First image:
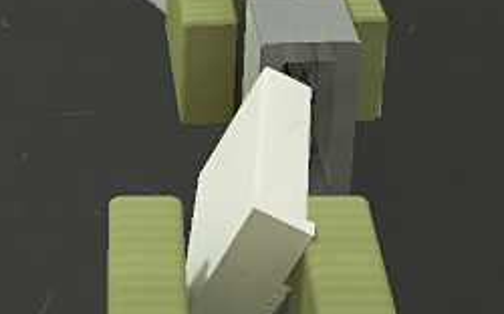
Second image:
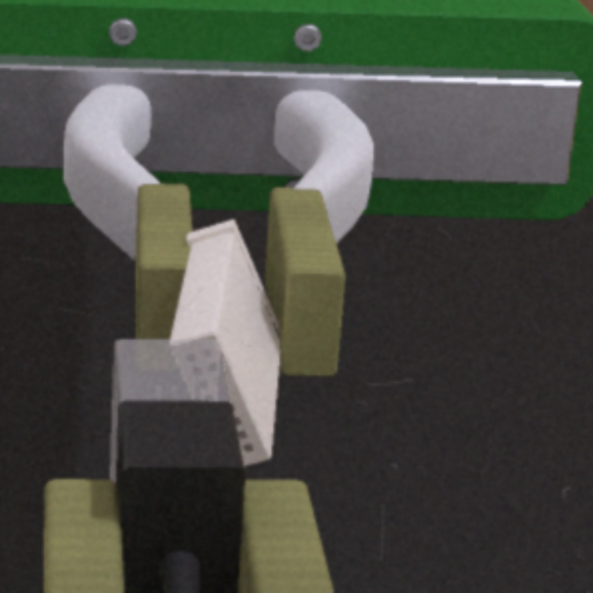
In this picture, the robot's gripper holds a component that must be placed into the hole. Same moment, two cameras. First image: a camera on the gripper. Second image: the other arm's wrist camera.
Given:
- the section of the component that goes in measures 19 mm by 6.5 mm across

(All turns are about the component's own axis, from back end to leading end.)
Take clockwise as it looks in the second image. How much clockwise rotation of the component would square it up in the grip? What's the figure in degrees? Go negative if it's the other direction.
24
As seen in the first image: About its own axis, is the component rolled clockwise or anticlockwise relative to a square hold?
Clockwise
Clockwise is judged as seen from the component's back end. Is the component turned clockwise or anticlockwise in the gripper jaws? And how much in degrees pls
24° clockwise
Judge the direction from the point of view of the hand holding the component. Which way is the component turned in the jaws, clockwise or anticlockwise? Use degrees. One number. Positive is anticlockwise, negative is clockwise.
-24
